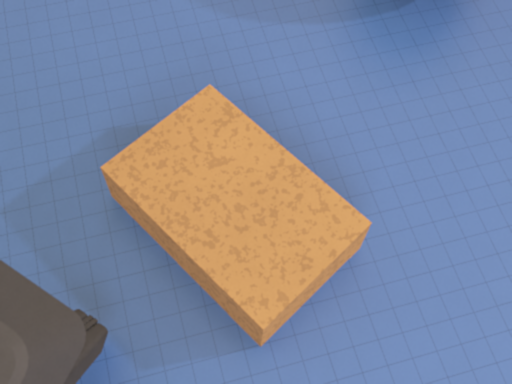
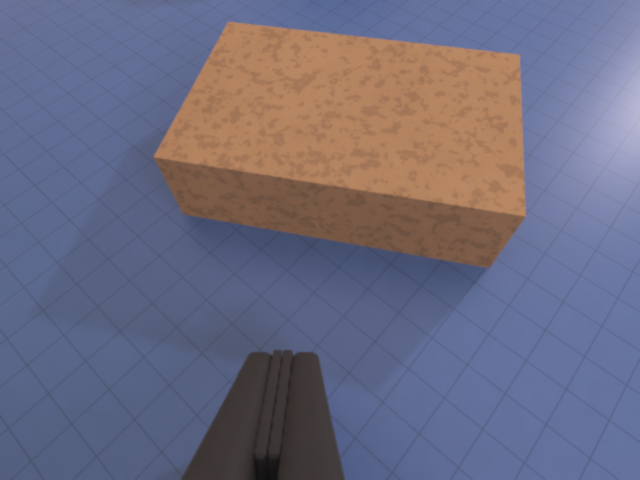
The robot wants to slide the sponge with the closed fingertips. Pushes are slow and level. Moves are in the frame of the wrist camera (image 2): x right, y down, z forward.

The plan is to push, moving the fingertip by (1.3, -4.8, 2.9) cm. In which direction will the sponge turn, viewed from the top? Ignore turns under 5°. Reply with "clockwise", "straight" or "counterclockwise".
straight

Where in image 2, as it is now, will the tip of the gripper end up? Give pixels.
(338, 178)

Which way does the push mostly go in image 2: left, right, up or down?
up
